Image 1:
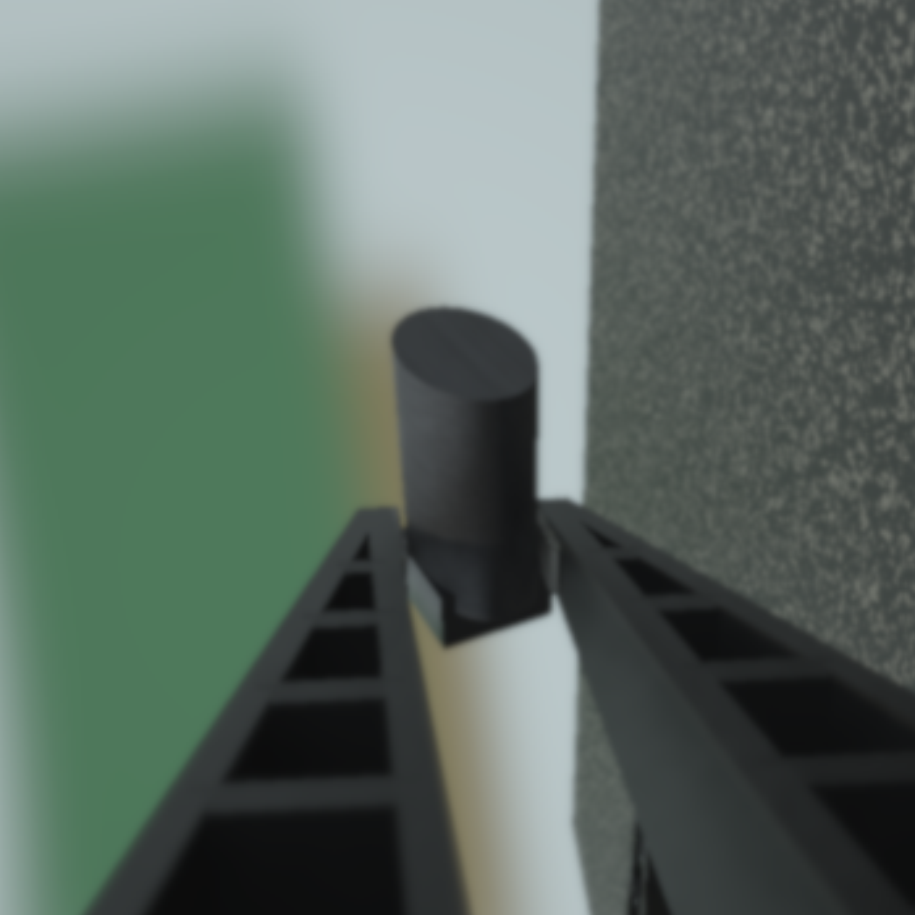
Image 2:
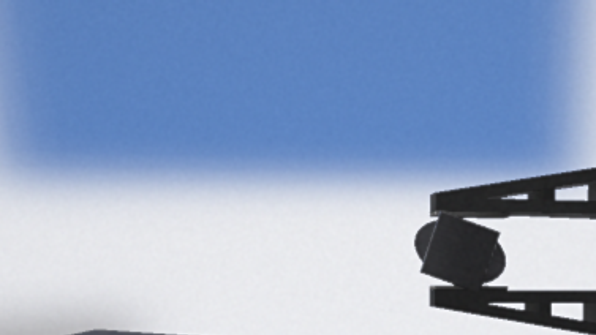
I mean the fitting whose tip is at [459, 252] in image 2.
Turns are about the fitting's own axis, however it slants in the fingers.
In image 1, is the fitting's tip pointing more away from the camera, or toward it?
away

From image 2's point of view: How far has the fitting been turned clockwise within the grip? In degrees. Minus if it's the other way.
19

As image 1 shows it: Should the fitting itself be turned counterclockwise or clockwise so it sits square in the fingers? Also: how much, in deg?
19° clockwise

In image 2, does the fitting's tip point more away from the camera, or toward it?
toward

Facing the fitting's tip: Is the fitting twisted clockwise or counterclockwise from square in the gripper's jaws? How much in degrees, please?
19° clockwise
